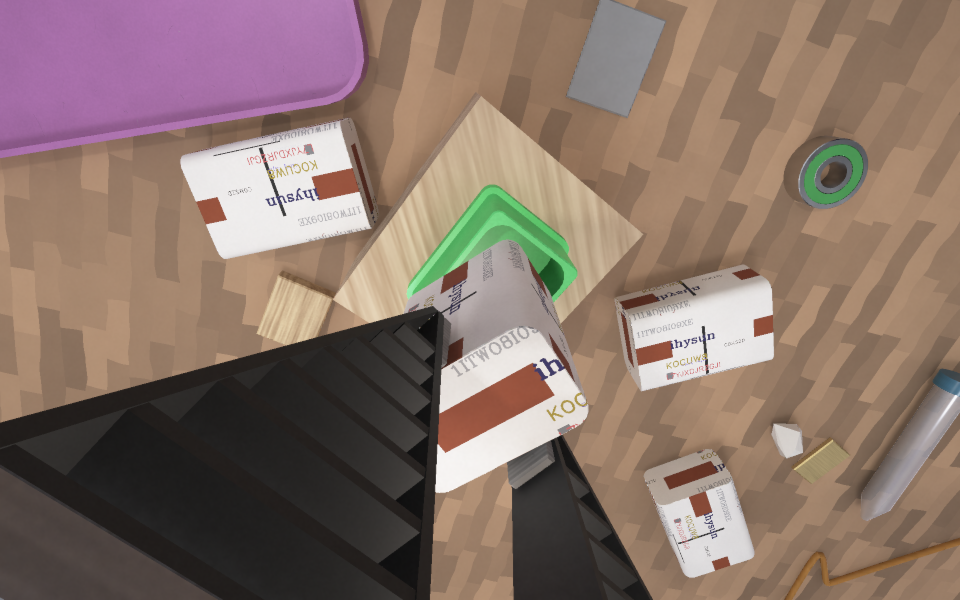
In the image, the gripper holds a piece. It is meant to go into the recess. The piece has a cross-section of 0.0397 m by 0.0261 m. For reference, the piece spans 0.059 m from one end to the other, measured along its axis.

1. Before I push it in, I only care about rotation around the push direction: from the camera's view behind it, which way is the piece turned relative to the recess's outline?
Clockwise

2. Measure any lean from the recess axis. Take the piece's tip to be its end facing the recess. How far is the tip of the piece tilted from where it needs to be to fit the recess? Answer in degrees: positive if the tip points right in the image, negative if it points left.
+2°

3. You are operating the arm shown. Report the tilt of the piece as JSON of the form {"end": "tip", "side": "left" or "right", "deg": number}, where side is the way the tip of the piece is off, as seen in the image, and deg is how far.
{"end": "tip", "side": "right", "deg": 2}

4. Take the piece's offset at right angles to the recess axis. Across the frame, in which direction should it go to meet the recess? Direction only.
right

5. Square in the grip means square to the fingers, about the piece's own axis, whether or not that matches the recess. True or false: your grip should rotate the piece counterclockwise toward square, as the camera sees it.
True
